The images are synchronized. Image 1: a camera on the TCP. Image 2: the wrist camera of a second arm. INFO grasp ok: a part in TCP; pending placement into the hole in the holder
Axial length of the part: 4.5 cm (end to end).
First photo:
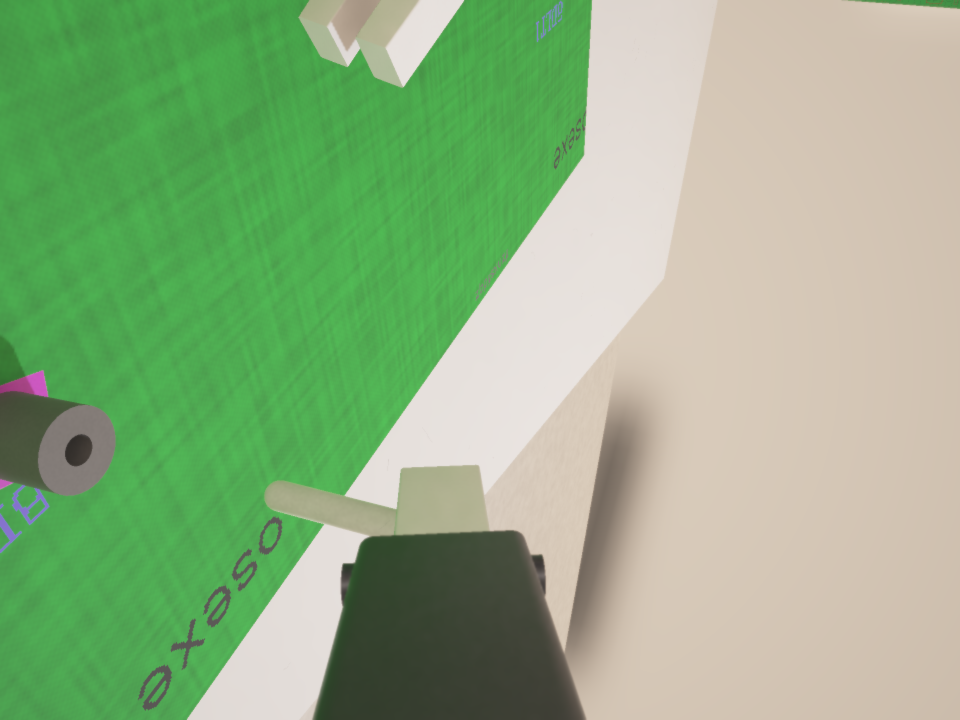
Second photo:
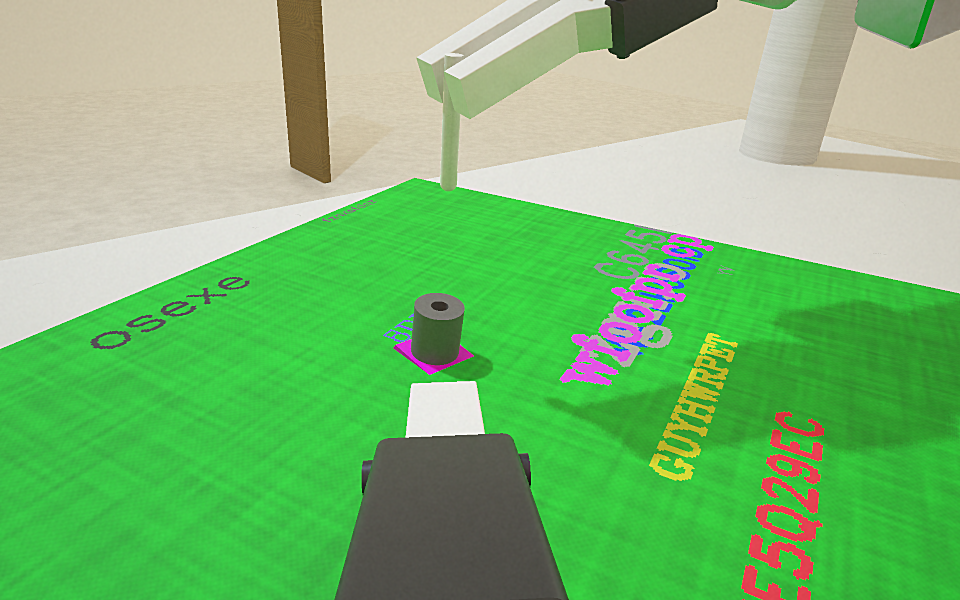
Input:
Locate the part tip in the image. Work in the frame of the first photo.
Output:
(267, 492)
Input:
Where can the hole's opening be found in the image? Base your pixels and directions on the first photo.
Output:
(78, 450)
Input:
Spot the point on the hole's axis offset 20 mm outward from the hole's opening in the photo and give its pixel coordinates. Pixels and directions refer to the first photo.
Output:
(150, 466)
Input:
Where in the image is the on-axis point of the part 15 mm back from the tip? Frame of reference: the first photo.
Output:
(334, 510)
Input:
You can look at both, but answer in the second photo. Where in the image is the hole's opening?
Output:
(439, 306)
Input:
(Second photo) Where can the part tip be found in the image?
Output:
(448, 191)
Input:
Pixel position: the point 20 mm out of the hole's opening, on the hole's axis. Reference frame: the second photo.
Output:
(444, 261)
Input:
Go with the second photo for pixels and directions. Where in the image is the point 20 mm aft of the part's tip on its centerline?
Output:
(450, 134)
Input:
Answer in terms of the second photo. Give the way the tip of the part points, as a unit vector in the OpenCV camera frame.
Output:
[-0.06, 0.86, 0.50]
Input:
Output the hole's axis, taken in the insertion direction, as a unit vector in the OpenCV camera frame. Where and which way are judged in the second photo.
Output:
[-0.12, 0.85, 0.52]
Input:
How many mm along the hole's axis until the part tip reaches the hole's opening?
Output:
48.0 mm
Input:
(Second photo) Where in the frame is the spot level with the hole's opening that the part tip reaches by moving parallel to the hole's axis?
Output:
(436, 306)
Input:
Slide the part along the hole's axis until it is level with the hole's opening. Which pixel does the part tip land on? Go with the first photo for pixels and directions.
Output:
(84, 450)
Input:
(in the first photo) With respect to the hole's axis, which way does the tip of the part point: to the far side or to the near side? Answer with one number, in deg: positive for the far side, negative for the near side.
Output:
-3
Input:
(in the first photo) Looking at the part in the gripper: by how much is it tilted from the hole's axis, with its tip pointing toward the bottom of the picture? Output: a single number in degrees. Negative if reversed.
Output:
-2
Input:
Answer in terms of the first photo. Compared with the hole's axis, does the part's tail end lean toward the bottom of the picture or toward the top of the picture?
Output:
Down
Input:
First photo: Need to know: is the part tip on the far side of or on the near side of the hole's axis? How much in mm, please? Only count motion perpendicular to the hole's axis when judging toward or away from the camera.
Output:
1.4 mm to the far side
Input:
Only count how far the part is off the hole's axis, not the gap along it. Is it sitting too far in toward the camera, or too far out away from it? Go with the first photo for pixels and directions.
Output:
Too far out away from it
